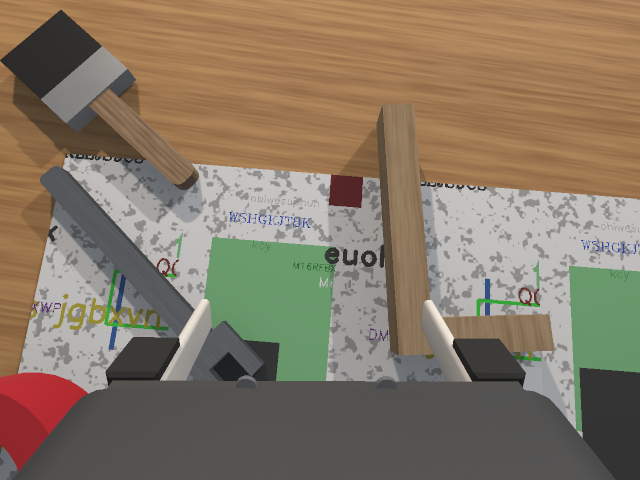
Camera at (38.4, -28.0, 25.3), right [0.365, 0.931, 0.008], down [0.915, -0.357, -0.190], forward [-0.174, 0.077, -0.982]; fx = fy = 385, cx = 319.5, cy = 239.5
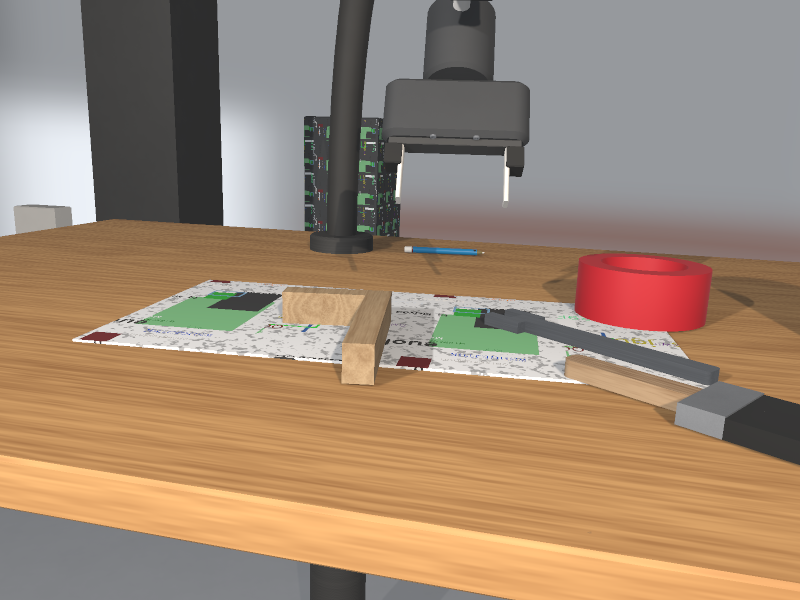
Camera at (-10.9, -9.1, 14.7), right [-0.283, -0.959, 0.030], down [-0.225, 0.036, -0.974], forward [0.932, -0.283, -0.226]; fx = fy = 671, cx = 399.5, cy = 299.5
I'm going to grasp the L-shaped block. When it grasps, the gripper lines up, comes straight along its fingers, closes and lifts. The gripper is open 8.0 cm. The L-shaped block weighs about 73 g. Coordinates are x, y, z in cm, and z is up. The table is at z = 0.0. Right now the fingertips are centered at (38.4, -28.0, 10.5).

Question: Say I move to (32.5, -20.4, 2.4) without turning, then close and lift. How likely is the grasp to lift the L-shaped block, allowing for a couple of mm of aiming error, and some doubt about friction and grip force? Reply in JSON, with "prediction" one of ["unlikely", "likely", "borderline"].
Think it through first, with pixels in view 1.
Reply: Open fingertips: (331, 180) and (458, 181)
Their height above the table: 2.4 cm
Way in: clear.
The fingers overlap it by 0.7 cm from their tips.
Width at the pads: 2.0 cm
Once gripped, the pads press on it about 5° from head-on.
Weight: about 73 g
Center of mass: (426, 257)
The pads can hold that.
Answer: {"prediction": "likely"}

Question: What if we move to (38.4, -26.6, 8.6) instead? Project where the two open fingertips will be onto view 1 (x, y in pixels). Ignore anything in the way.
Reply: (253, 302) and (440, 303)

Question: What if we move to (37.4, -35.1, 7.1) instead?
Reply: (74, 351) and (250, 351)

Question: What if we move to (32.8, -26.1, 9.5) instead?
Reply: (217, 174) and (403, 176)

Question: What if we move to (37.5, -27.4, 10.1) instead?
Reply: (220, 288) and (424, 289)

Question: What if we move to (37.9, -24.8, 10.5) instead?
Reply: (286, 271) and (492, 272)

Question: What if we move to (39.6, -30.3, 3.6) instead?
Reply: (212, 351) and (359, 352)

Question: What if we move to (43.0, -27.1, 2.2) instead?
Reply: (290, 385) and (430, 386)

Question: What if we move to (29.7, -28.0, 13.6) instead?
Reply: (104, 69) and (341, 71)
